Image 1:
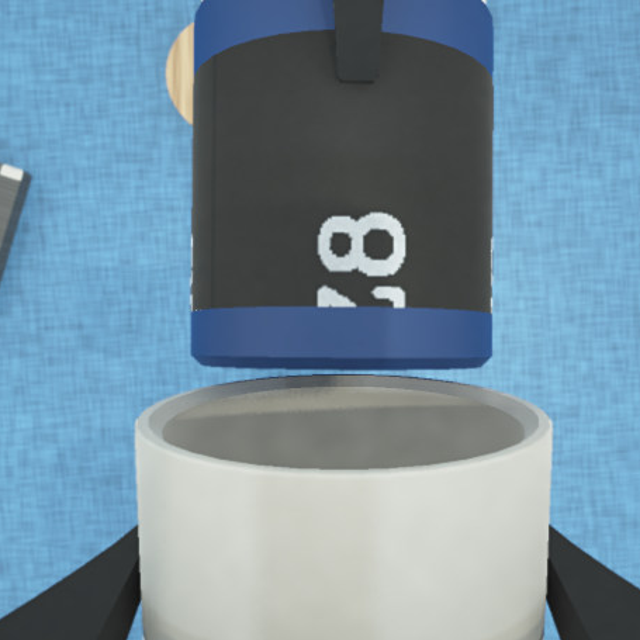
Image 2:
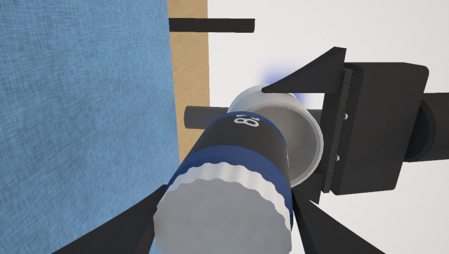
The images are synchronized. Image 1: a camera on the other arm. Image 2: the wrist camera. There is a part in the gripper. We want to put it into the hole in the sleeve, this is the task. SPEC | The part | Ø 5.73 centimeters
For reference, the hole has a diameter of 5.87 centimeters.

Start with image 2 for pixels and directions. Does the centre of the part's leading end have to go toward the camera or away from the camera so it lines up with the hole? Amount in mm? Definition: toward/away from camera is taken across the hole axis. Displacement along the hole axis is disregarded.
4.2 mm away
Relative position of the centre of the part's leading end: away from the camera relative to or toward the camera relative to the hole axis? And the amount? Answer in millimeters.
4.2 mm toward
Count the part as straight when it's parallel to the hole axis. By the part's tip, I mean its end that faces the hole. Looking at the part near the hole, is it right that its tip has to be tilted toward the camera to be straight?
Yes
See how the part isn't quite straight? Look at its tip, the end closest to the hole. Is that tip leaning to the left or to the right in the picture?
Right
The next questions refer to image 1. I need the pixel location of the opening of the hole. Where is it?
[343, 410]
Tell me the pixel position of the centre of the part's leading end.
[341, 365]
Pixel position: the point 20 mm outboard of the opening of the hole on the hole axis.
[343, 289]
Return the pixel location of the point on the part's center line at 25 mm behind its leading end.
[342, 236]
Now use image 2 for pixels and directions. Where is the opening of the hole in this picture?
[273, 149]
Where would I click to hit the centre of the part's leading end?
[242, 152]
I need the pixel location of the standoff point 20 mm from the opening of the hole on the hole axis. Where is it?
[277, 164]
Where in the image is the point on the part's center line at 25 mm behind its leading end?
[237, 171]
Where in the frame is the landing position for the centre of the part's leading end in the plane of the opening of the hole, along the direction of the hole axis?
[242, 149]
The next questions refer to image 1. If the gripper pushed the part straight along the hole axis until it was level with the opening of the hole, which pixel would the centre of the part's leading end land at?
[341, 385]
